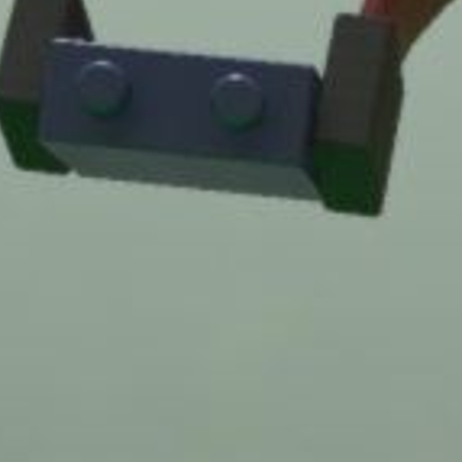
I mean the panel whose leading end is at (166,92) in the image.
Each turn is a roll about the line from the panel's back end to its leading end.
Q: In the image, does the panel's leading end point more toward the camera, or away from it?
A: Toward
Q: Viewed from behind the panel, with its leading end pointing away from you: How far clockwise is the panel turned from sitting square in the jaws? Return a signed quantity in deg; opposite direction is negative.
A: 2
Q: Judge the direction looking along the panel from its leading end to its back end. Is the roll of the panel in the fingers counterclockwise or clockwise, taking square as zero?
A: Counterclockwise
